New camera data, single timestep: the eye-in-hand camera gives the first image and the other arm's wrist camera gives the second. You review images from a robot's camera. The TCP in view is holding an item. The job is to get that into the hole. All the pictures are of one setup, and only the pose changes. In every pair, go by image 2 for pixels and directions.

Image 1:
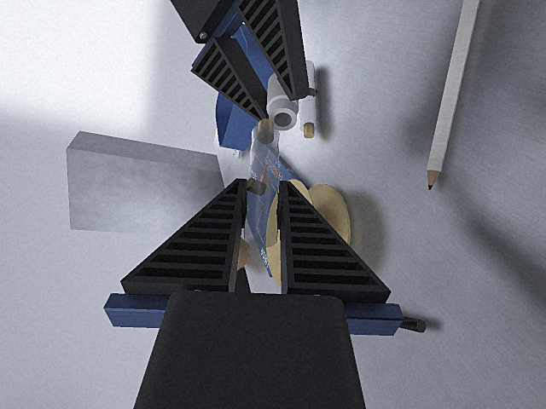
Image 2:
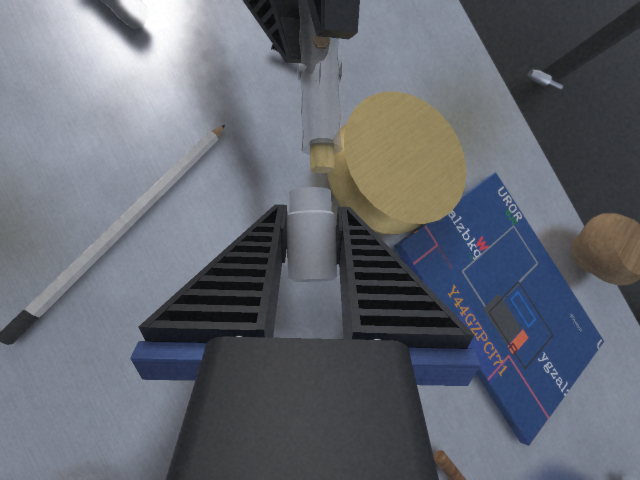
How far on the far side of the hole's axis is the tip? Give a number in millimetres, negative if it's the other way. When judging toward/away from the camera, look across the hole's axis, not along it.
-8.6
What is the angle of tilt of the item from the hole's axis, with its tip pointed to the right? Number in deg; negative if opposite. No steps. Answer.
0
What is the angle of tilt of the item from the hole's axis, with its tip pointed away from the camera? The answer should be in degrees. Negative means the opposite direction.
0
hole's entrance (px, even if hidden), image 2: (310, 191)
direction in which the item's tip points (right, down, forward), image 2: [0.03, 1.00, -0.06]
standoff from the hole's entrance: 6.8 mm

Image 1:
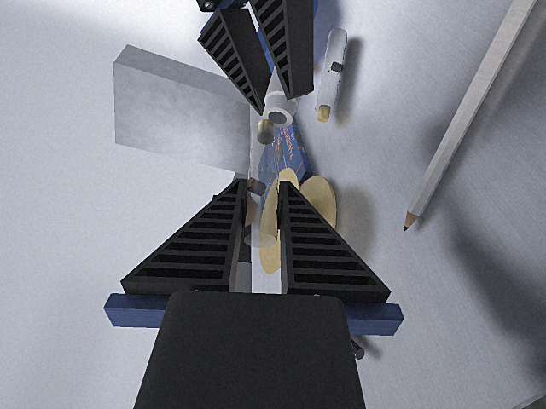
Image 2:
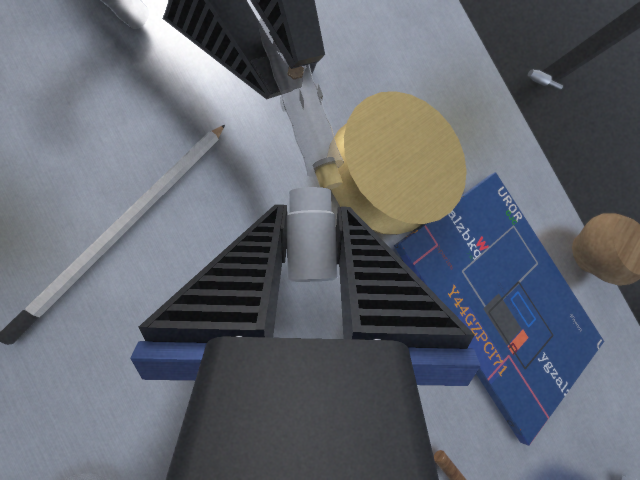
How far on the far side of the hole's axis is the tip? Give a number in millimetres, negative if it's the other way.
-0.5
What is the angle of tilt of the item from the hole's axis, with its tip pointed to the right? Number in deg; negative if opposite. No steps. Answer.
17
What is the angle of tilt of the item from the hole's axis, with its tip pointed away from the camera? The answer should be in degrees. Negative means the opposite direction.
-1
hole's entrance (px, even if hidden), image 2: (310, 191)
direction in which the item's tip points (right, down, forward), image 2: [0.32, 0.94, -0.07]
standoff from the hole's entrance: 1.7 mm

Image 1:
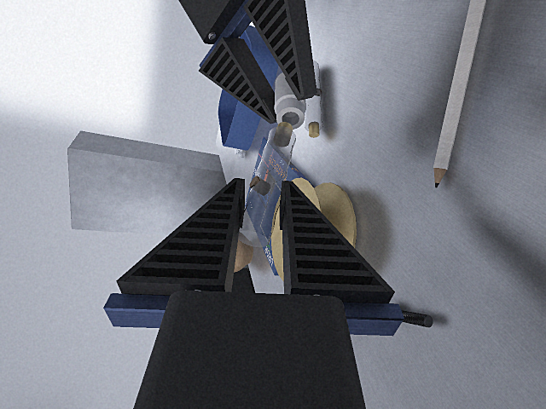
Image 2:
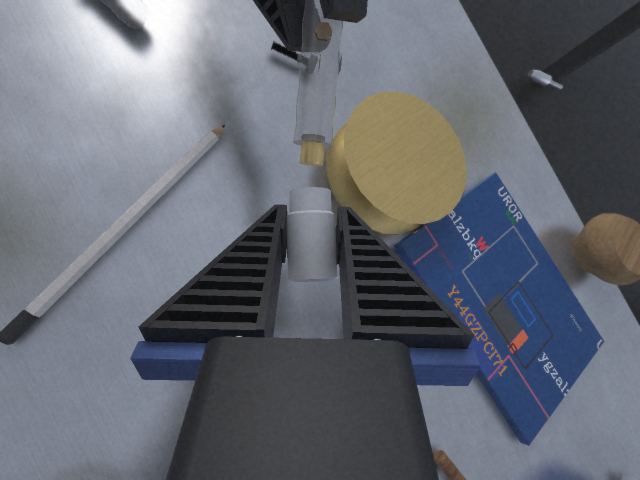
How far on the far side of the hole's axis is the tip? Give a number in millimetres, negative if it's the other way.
-3.9
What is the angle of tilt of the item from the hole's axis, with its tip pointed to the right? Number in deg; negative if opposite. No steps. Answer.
-7
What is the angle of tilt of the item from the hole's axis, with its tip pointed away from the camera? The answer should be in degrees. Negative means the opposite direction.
9
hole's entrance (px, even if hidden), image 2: (310, 191)
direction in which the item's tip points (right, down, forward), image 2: [-0.09, 0.99, 0.10]
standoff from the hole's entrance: 10.4 mm

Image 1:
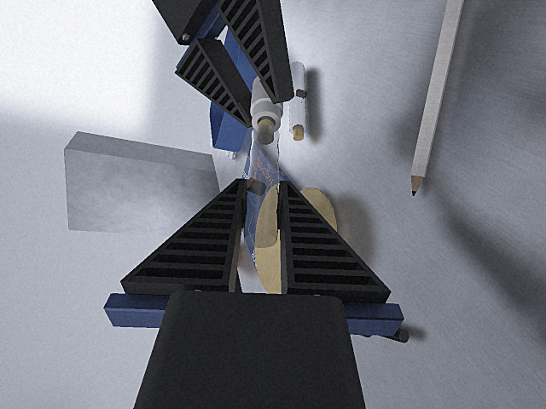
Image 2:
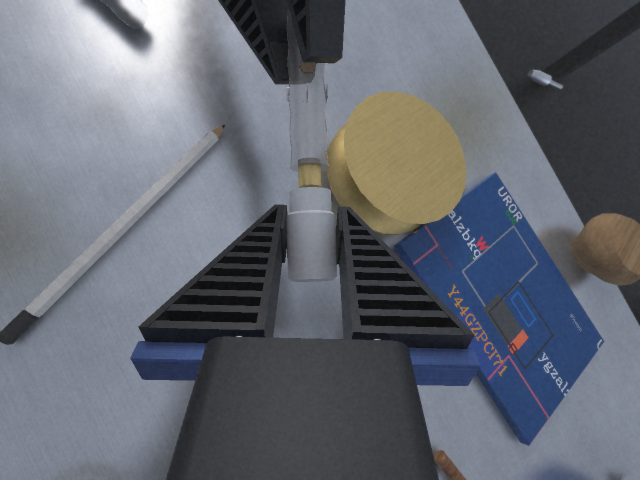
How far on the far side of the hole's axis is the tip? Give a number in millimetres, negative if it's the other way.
0.0
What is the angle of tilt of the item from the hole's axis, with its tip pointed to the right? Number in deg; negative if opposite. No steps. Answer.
0
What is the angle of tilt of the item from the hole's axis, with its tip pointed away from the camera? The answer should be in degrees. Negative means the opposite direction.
0
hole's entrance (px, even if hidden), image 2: (310, 191)
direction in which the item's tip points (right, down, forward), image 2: [0.03, 1.00, -0.06]
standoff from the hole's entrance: 1.9 mm

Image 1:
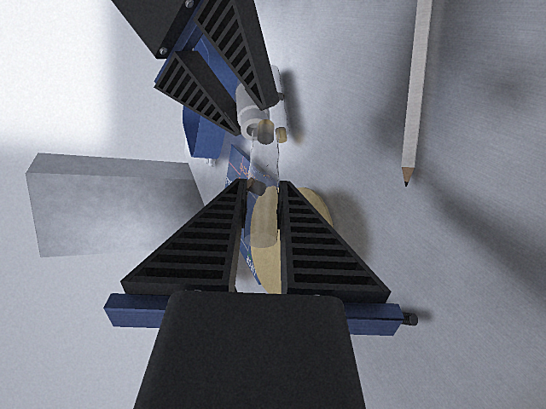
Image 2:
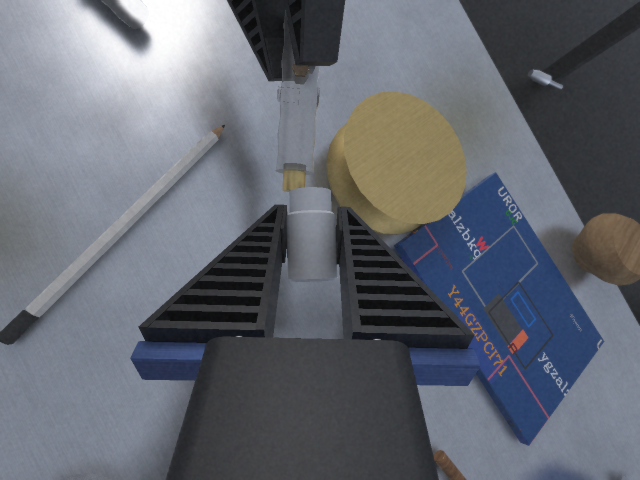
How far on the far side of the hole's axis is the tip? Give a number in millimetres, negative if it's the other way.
2.7
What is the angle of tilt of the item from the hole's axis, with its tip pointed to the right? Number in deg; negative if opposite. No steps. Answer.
-5
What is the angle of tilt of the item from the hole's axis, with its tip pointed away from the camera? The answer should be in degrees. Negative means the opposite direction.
6
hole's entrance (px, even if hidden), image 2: (310, 191)
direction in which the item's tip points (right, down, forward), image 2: [-0.06, 1.00, 0.04]
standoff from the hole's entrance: 0.8 mm

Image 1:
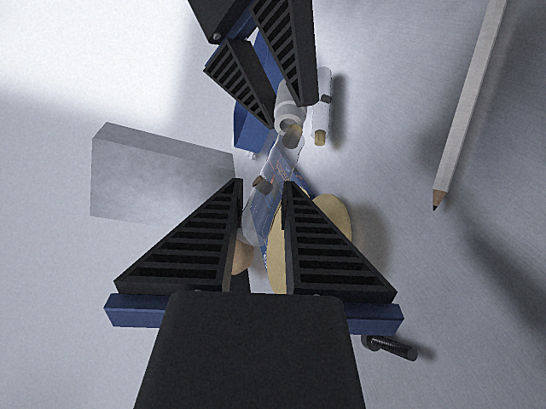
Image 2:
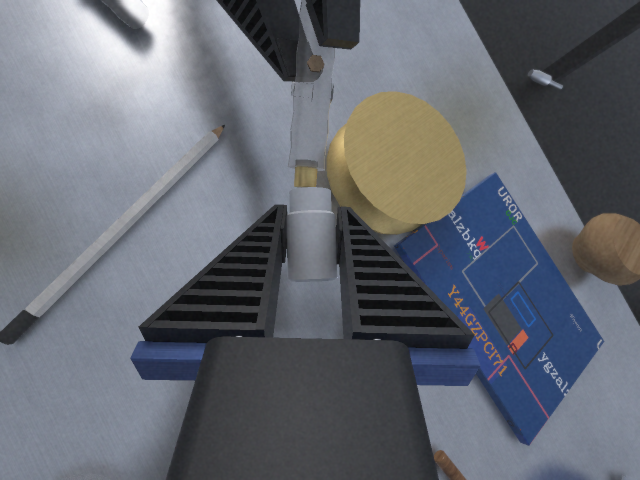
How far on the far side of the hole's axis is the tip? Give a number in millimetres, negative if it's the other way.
3.6
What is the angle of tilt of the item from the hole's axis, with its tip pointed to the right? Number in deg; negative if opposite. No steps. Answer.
-6
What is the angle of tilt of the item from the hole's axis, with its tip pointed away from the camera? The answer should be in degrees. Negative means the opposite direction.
9
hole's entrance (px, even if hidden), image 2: (310, 191)
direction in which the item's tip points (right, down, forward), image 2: [-0.09, 0.99, 0.10]
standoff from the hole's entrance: 2.6 mm
